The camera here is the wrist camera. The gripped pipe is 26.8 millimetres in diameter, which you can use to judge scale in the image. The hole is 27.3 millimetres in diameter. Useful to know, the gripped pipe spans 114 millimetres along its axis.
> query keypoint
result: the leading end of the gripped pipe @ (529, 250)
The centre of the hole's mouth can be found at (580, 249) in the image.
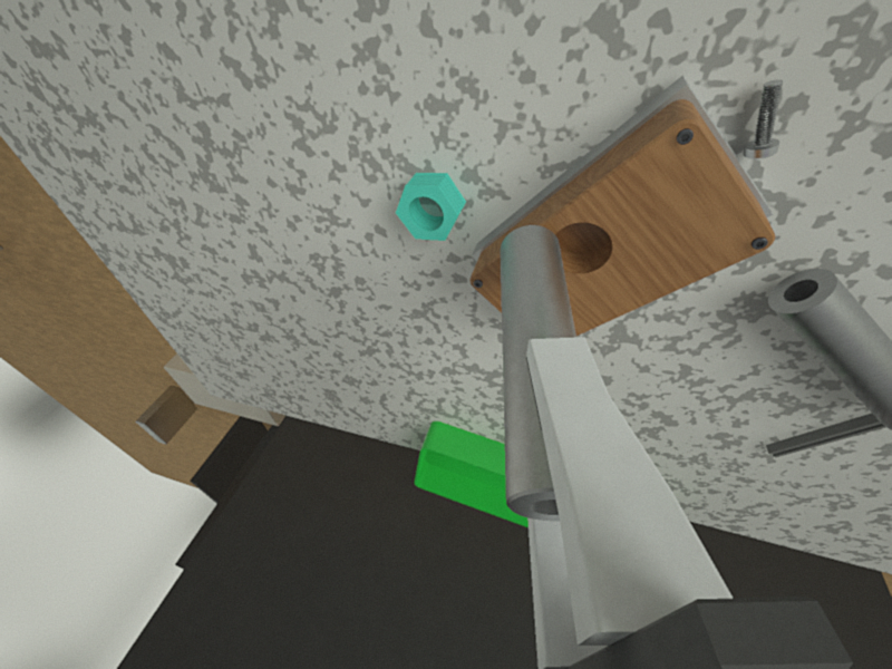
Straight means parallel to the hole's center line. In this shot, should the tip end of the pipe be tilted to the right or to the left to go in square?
It should be tilted to the right.
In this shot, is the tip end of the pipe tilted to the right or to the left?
It's tilted to the left.
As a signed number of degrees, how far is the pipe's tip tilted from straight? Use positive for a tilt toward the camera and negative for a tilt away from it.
+4°
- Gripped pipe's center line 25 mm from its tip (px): (533, 286)
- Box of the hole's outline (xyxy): [549, 222, 612, 273]
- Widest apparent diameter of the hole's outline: 63 px
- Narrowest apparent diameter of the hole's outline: 51 px
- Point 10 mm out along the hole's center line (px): (578, 261)
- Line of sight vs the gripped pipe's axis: 38°
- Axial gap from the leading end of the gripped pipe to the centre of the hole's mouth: 5.8 mm
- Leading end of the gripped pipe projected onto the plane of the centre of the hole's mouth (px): (531, 243)
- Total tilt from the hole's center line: 13°
